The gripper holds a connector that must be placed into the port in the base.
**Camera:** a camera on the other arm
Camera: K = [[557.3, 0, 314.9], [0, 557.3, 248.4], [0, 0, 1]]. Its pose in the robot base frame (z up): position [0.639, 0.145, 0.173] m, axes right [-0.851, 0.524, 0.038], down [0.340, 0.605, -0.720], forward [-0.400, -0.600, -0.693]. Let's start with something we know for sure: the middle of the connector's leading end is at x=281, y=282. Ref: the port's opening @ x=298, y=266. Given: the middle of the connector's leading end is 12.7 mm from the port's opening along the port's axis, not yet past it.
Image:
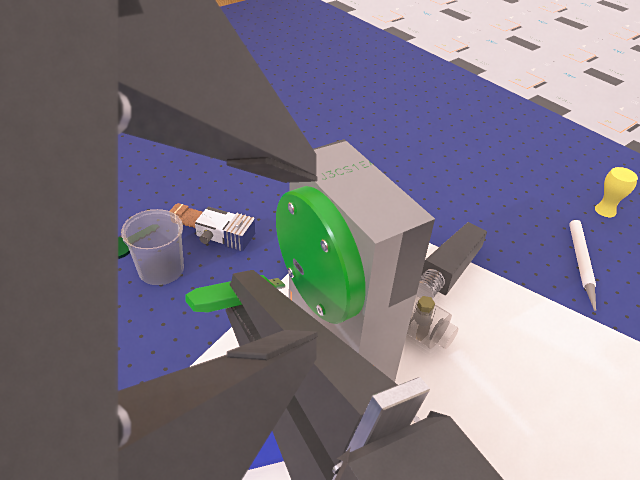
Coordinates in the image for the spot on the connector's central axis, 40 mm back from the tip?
x=207, y=299
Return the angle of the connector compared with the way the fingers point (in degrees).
90°
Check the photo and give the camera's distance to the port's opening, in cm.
28.6 cm
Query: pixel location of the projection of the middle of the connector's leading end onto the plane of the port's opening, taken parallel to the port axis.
x=303, y=273
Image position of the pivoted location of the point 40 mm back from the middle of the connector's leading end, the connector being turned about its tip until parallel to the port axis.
x=207, y=313
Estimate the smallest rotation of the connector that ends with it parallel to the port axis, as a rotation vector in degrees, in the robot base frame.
[0, 14, 0]
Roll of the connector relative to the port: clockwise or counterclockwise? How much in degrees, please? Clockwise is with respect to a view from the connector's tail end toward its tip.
Unclear from this view: probably between 5° counterclockwise and 33° counterclockwise. I'd look again from closer, or from another side.
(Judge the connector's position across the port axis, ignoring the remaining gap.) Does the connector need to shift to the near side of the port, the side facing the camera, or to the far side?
far
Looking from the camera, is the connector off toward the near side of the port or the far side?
Near side
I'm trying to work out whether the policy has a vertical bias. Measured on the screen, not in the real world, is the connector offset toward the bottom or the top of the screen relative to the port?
Bottom
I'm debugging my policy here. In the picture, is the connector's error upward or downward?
Downward
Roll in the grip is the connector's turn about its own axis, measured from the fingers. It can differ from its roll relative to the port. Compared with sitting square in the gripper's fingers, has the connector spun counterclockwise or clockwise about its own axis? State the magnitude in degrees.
Can't tell exactly from this view: probably between 10° clockwise and 18° counterclockwise. A closer look or another angle would help.
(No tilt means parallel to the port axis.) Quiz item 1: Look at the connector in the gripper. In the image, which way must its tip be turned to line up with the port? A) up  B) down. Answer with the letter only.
A
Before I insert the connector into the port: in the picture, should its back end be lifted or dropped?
Dropped
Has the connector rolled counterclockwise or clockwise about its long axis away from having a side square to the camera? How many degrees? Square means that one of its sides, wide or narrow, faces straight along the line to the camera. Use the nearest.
Can't tell exactly from this view: somewhere between 42° clockwise and 14° clockwise. I'd look again from closer, or from another side.
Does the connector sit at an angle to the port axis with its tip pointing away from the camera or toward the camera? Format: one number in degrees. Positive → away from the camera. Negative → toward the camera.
11
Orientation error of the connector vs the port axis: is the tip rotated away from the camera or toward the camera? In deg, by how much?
away, 11°
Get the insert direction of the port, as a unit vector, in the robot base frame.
[-1.00, 0.00, 0.00]
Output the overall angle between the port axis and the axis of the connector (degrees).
14°
